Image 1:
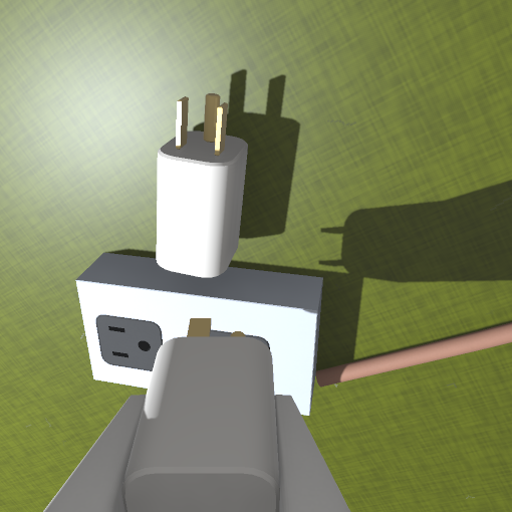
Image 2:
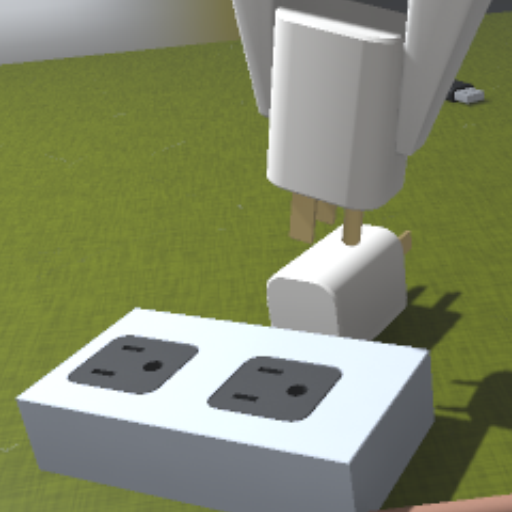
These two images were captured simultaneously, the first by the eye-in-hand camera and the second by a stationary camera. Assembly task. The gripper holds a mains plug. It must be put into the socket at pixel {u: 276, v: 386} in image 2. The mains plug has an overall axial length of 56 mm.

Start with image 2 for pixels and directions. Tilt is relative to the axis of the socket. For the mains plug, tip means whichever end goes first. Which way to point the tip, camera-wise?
Toward the camera.

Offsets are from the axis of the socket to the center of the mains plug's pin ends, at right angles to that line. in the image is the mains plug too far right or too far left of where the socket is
too far right

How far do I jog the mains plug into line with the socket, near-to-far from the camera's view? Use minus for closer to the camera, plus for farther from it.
-26.5 mm

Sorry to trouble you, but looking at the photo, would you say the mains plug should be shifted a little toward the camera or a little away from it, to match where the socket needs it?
toward

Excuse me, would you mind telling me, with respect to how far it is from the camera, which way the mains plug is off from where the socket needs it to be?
Too far from the camera

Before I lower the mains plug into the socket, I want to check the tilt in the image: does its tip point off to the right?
No

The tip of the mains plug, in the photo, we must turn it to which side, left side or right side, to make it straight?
right

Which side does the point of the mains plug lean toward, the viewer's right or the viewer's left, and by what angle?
The viewer's left, 11°
